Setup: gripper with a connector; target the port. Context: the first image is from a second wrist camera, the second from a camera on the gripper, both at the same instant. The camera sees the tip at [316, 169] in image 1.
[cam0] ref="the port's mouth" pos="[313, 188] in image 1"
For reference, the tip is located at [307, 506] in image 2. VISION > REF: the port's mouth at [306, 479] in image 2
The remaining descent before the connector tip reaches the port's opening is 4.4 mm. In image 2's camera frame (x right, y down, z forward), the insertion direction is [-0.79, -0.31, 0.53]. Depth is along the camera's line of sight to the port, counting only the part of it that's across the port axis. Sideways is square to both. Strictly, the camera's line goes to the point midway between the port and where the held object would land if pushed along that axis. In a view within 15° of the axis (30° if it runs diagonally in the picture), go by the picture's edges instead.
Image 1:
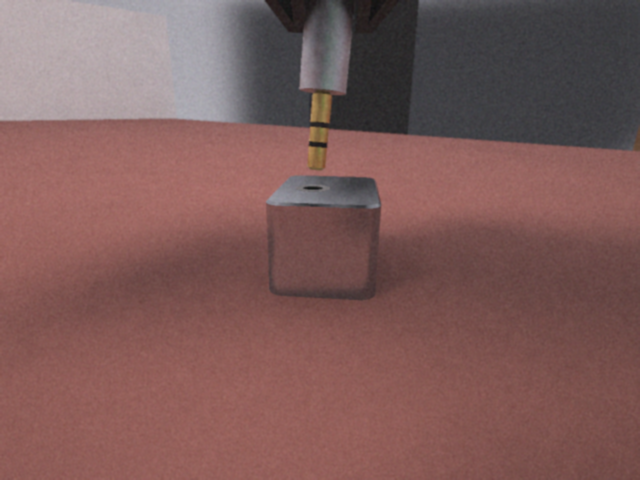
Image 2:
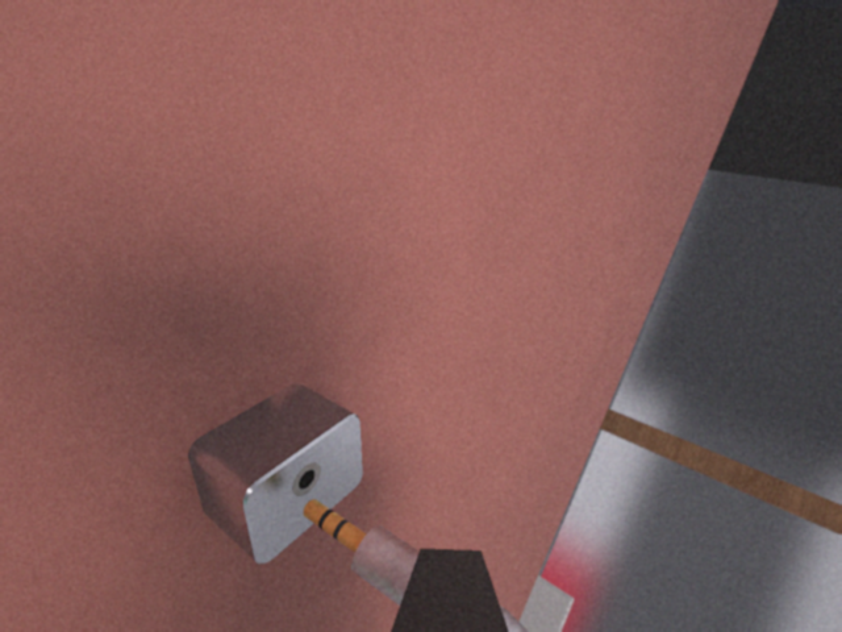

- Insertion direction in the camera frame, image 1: [-0.01, 0.94, 0.34]
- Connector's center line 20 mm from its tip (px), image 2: [395, 568]
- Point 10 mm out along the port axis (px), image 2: [343, 506]
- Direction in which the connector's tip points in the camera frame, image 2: [-0.83, -0.34, 0.44]
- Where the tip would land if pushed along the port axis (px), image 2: [292, 494]
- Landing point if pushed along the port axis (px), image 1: [315, 192]

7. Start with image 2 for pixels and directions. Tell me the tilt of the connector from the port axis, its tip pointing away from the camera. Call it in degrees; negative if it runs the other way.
-6

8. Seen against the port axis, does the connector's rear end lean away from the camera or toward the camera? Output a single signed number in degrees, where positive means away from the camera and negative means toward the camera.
6

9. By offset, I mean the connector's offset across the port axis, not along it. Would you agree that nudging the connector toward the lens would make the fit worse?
Yes

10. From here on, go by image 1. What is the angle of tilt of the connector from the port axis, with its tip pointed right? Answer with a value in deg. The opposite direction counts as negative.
-5
